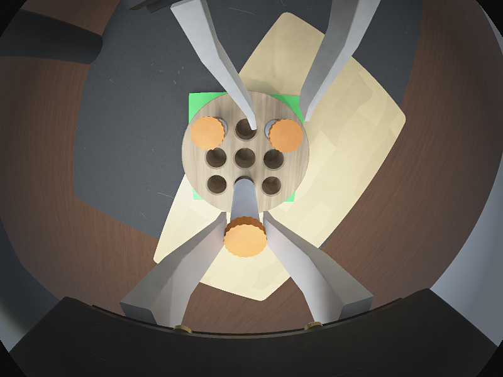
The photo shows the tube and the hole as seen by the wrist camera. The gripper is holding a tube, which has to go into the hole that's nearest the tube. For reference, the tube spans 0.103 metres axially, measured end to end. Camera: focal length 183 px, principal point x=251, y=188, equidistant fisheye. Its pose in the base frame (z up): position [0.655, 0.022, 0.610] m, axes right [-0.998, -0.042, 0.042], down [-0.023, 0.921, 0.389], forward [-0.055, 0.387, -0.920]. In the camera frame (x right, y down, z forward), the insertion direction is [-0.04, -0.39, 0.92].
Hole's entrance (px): x=244, y=185
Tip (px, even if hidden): x=244, y=188
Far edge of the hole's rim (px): x=244, y=194
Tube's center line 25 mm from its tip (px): x=244, y=197
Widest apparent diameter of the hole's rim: 20 px
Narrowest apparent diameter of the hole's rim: 18 px
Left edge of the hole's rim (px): x=234, y=185
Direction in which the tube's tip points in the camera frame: [-0.04, -0.39, 0.92]
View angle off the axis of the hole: 22°
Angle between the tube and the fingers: 14°
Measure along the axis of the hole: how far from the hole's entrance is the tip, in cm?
Unclear from this far: roughly 0 to 2.5 cm. A closer look would settle it.
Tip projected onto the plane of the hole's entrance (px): x=244, y=183
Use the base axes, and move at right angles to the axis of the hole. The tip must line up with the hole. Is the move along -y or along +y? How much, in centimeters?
0.4 cm +y
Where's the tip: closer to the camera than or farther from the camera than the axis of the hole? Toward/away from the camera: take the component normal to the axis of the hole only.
Closer
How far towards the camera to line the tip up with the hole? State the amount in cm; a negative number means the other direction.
-0.4
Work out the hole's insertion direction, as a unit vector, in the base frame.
[0.00, 0.00, -1.00]
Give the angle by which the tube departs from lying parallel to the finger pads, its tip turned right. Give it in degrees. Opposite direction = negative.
0
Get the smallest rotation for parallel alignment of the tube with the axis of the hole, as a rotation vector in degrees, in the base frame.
[0, 0, 0]
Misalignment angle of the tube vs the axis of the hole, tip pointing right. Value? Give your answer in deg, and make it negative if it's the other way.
0
